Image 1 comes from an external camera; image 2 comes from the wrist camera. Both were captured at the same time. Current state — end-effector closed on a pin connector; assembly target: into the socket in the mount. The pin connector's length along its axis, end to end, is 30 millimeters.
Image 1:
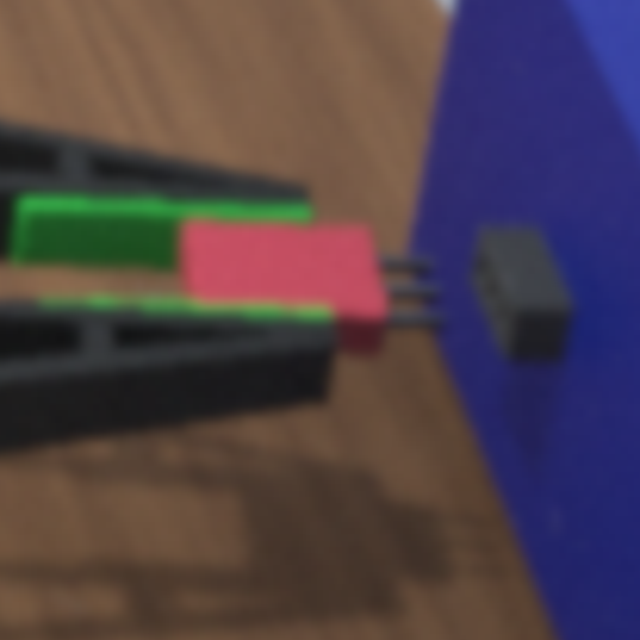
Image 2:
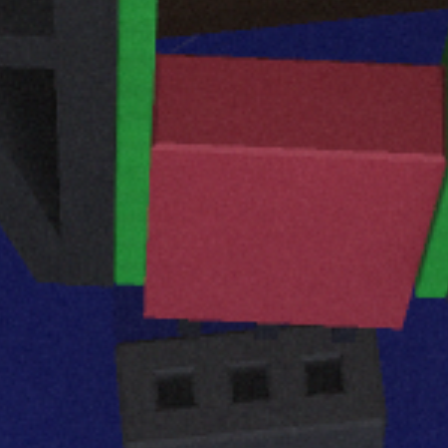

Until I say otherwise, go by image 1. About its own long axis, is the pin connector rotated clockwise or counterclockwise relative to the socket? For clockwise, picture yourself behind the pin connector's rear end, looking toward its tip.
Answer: Clockwise
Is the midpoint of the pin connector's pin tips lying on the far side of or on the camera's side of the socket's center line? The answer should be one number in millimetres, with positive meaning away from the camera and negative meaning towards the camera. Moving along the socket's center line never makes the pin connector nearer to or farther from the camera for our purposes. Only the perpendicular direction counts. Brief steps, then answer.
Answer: Image 1: tip at x=436, y=294, socket at x=491, y=292
Image 2: tip at x=266, y=328, socket at x=249, y=381
Let g be the gap along the axis, d the offset away from image 1's camera, and s the offset downward in image 1
s ≈ 0.4 mm
In image 1 it looks 6.4 mm out along the axis: 0.96 g + 0.28 d = 6.4
In image 2 it looks 1.1 mm across the axis (right is positive): 0.8 d - 0.6 s = 1.1
Solving: g = 6.2 mm, d = 1.7 mm
Answer: 1.7
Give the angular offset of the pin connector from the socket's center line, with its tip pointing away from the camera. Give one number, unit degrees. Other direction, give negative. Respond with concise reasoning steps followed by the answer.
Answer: If it were straight, the pin connector would be seen about 74° from end-on
It's seen about 78° from end-on
Its rear end leans 78 - 74 = 4° away from the camera, so its tip points towards the camera
Answer: -4
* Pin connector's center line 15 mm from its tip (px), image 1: x=312, y=289
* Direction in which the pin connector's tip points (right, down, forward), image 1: [0.99, 0.05, 0.10]
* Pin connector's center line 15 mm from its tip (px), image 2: x=281, y=226
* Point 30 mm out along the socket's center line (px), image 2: x=248, y=195
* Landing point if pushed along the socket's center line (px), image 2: x=265, y=362
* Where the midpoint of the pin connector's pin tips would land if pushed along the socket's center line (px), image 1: x=487, y=296
